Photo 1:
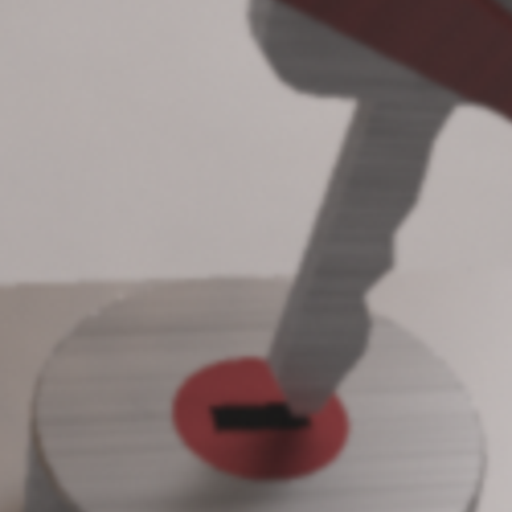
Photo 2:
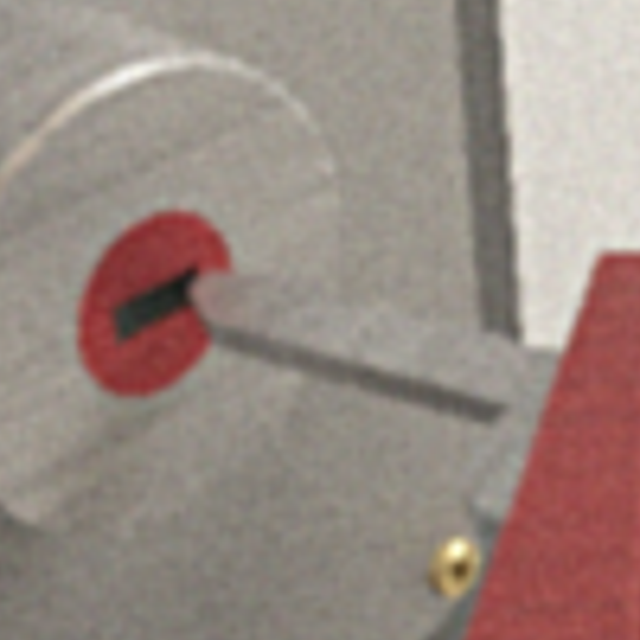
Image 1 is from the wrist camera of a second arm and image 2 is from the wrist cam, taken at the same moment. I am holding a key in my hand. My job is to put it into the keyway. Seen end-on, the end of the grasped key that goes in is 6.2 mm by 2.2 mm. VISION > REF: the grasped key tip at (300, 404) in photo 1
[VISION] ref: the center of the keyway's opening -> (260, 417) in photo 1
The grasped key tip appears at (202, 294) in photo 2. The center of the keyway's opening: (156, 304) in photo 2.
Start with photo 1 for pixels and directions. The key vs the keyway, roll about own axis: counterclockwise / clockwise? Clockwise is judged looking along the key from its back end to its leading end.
Counterclockwise
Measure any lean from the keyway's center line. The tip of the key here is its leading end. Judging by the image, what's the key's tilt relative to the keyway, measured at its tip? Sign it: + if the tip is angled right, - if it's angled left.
-8°
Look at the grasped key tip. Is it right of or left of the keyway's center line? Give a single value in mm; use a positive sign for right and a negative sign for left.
3
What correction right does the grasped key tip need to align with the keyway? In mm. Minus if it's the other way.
-3
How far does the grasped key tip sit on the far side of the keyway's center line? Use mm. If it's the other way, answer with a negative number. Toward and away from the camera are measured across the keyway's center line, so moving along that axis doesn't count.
1
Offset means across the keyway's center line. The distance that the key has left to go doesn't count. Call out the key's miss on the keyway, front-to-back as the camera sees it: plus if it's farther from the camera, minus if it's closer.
+1 mm
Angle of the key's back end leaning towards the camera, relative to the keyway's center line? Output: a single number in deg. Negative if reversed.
-4
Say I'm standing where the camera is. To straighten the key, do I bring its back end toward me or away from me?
Toward
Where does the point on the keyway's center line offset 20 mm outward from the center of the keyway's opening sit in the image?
(298, 177)
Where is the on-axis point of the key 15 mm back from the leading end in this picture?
(365, 225)
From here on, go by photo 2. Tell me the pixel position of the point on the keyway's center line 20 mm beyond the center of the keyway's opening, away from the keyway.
(389, 412)
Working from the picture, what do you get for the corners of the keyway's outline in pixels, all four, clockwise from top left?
(109, 307), (196, 262), (201, 300), (115, 346)
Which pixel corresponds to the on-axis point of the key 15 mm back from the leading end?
(402, 349)
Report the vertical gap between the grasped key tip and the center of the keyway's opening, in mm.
1
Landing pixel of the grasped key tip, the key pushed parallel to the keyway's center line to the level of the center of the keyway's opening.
(189, 288)
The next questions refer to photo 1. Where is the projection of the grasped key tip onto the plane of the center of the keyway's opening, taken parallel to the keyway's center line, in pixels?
(298, 416)
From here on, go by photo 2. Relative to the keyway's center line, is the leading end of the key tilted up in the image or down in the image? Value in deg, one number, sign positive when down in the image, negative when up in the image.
7
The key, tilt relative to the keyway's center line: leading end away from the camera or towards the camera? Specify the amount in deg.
6 degrees towards
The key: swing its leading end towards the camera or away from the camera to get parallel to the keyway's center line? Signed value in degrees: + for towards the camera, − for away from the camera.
-6
